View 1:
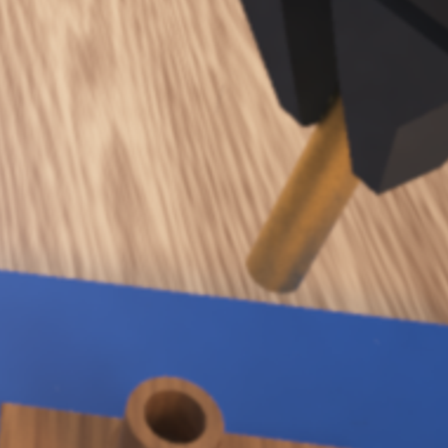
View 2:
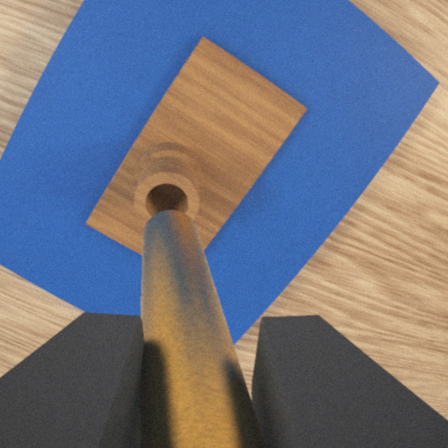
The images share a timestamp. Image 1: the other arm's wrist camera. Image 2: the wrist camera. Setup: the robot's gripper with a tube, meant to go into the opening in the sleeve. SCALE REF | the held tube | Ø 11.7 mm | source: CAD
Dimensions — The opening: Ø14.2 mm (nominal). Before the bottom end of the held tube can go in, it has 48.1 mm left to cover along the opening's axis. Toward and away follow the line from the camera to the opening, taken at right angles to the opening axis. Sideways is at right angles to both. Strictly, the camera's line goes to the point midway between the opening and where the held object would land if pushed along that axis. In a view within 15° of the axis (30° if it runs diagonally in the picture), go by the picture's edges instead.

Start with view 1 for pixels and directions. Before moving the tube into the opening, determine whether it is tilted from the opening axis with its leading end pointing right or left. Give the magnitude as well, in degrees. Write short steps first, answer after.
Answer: Leading end at (273, 270)
30 mm back along its center line: (326, 174)
If it were straight, that would be at (306, 170)
The difference has a component of 20.7 px right
At about 5.55 px/mm, that's 20.7 / 5.55 = 3.7 mm
Its tail end leans asin(3.7 / 30) = 7° that way, so its leading end points left
So: left, 7°
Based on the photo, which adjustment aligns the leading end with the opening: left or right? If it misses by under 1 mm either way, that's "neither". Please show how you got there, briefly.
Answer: Leading end at (273, 270), opening at (175, 416)
Gap along the axis ≈ 48.1 mm
Pushed straight in, it lands at (229, 404)
Its miss has a component of 48.7 px right
Scale that way ≈ 4.62 px/mm
Offset = 48.7 / 4.62 = 10.5 mm
So: left
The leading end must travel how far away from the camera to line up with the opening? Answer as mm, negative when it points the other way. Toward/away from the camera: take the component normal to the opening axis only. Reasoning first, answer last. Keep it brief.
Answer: View 1: leading end at (273, 270), opening at (175, 416)
View 2: leading end at (170, 235), opening at (166, 203)
Let g be the gap along the axis, d the offset away from view 1's camera, and s the offset to the right in view 1
s ≈ 10.5 mm
In view 1 it looks 34.6 mm out along the axis: 0.58 g + 0.81 d - 0.02 s = 34.6
In view 2 it looks 6.8 mm out along the axis: 0.4 g - 0.64 d - 0.66 s = 6.8
Solving: g = 48.0 mm, d = 8.6 mm
So: -8.6
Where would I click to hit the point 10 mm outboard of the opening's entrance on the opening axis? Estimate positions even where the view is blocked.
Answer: (182, 391)
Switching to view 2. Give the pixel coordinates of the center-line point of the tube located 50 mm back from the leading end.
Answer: (195, 406)
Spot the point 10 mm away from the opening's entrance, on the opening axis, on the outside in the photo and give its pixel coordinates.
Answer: (165, 216)
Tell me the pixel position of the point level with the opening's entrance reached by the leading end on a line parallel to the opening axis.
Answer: (173, 165)
